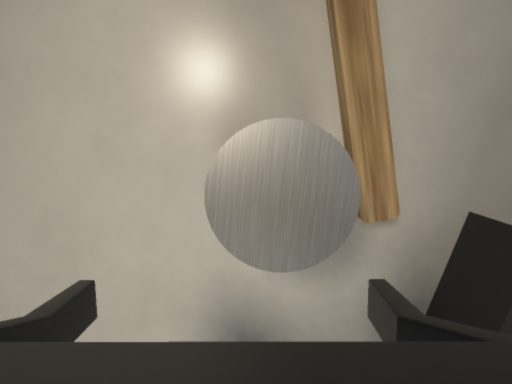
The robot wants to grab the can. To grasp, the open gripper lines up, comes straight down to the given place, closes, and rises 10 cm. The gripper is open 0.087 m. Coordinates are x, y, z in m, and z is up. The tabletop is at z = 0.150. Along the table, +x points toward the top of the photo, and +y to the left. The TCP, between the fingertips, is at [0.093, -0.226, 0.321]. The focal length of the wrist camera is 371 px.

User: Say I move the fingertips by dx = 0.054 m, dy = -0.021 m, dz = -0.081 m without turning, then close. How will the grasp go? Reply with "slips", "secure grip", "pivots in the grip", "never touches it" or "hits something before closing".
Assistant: slips

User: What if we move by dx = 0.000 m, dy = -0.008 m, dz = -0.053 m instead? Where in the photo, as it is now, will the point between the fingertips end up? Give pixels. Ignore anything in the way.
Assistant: [257, 251]

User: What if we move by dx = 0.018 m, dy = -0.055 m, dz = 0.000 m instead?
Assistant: [405, 245]
